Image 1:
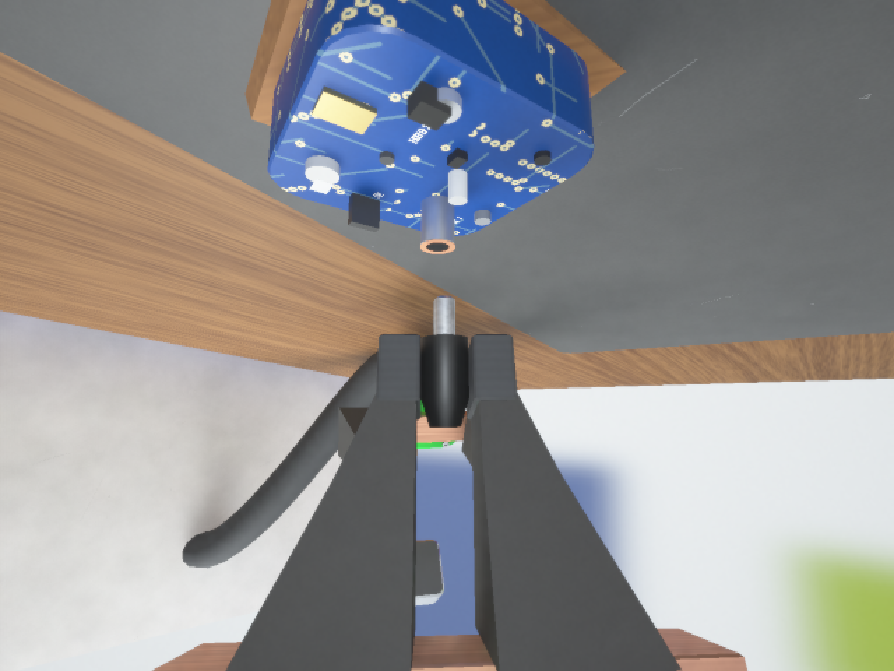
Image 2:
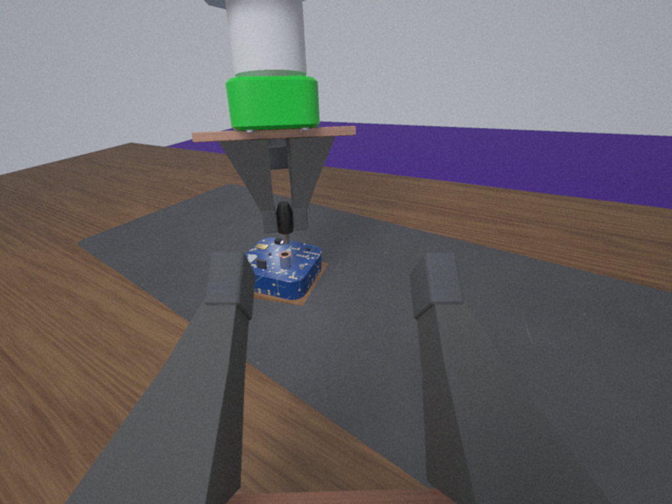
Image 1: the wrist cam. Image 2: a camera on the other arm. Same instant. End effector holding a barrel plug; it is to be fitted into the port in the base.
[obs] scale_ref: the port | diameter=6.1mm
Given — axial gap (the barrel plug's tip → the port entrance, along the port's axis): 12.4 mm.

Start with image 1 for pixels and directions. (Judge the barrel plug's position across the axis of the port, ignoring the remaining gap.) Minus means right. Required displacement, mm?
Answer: 1.7 mm

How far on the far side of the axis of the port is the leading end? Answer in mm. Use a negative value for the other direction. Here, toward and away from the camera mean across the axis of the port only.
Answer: 3.8

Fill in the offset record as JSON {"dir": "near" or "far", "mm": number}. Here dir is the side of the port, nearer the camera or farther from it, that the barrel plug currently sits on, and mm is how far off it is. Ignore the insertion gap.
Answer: {"dir": "far", "mm": 3.8}
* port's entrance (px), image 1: [437, 246]
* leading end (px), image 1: [444, 297]
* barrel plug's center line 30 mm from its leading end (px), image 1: [445, 414]
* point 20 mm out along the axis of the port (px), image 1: [438, 322]
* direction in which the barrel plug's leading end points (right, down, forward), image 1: [-0.01, -0.98, 0.19]
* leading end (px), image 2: [286, 243]
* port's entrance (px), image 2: [284, 254]
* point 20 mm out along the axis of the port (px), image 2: [283, 232]
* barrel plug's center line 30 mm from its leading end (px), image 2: [283, 207]
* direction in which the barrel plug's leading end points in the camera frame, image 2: [-0.01, 0.84, 0.54]
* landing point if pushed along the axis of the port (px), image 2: [287, 256]
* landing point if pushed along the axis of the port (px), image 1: [444, 252]

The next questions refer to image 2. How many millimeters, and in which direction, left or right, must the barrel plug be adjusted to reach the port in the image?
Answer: 2.1 mm, left

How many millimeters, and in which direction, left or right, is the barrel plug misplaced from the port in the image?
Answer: 2.1 mm, right
